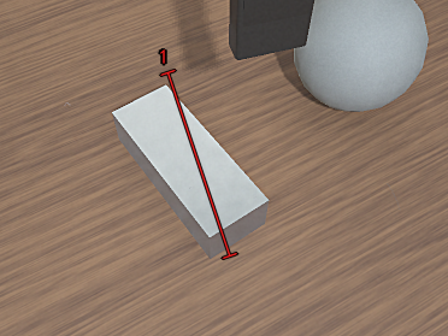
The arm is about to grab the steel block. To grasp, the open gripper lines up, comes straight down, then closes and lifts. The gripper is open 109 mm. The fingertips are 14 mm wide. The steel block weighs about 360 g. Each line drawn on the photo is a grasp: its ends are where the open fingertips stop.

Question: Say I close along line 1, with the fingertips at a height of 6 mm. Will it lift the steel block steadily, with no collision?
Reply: Yes.
